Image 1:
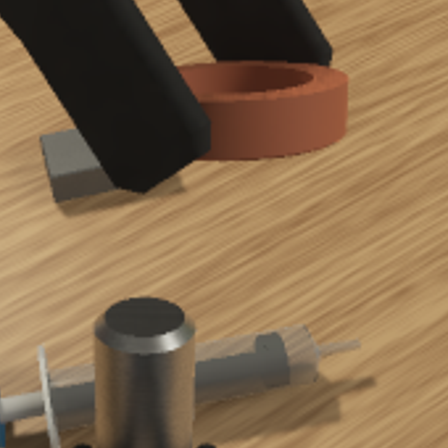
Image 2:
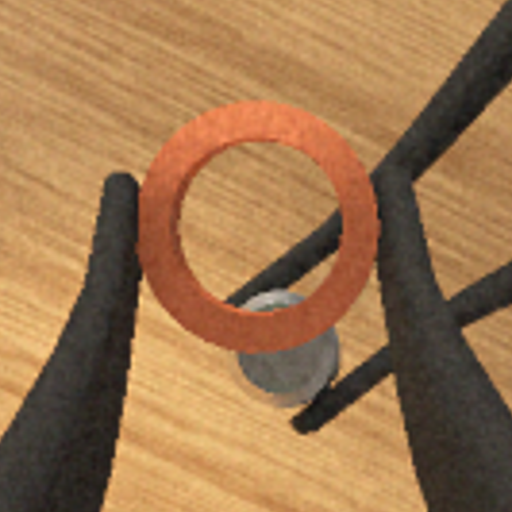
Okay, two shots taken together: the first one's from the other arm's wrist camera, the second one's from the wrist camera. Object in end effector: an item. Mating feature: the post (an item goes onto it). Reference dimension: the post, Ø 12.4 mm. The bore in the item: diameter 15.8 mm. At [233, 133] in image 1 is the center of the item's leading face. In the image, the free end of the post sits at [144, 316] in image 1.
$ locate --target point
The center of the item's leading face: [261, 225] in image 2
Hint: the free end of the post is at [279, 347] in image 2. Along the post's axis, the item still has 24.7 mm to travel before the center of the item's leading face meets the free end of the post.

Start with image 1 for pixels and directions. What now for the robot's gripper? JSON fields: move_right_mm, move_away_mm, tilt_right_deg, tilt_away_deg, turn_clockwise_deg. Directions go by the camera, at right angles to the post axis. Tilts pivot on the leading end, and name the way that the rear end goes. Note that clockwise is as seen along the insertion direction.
{"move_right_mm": -9.3, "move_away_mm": 5.4, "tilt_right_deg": 3, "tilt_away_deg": -5, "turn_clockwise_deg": 0}
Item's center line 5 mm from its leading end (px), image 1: [232, 83]
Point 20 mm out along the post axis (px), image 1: [144, 157]
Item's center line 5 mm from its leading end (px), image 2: [255, 224]
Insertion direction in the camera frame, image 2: [0.07, 0.34, 0.94]
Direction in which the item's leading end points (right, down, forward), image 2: [0.11, 0.25, 0.96]
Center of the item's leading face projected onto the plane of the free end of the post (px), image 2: [274, 248]
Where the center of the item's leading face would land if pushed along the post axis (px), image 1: [223, 342]
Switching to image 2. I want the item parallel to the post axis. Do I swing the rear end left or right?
Right
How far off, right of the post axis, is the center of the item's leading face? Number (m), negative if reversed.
-0.001
